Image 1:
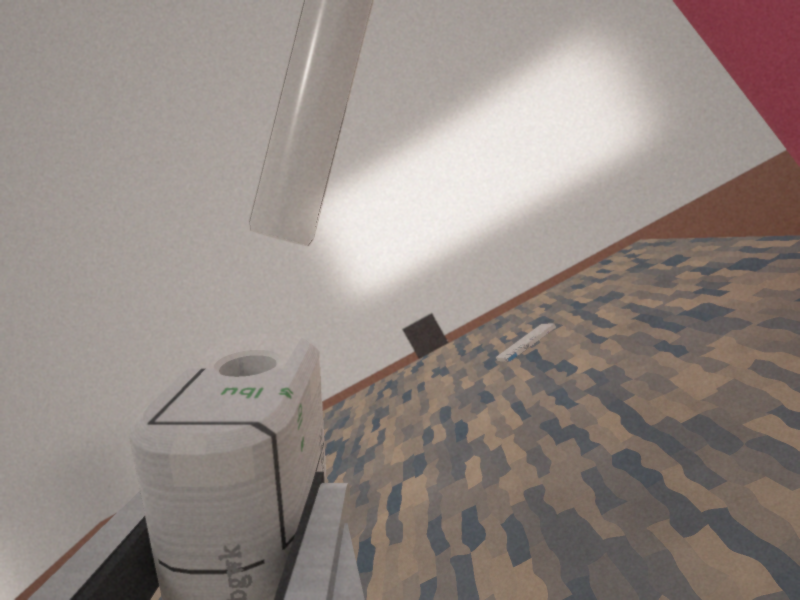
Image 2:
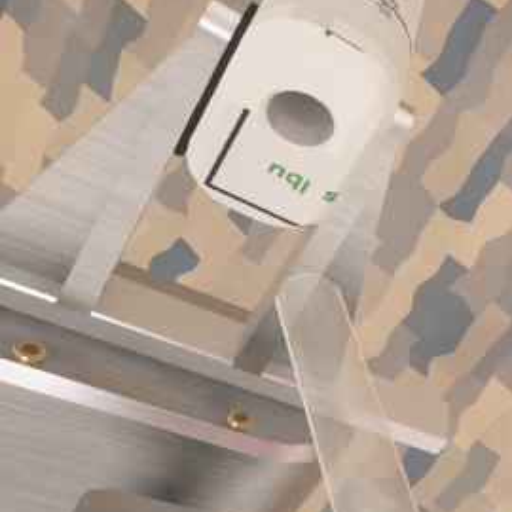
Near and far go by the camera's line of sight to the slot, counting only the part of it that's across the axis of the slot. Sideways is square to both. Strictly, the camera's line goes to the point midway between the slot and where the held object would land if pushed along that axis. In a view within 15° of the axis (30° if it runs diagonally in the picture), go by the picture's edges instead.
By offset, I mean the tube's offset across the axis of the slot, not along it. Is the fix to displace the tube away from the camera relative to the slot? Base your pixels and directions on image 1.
Yes

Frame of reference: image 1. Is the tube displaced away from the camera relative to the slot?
No

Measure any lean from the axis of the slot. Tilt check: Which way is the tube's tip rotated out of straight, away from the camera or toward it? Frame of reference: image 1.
The tip is rotated 10° toward the camera.

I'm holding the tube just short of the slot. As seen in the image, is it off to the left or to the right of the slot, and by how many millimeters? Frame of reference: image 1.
To the right, 5.9 mm

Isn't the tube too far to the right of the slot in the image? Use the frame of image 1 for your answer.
Yes

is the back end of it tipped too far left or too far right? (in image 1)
right

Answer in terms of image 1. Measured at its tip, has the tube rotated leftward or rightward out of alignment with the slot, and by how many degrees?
Leftward, 18°

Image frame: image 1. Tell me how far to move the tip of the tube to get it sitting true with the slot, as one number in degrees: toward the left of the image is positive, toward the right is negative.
-18°
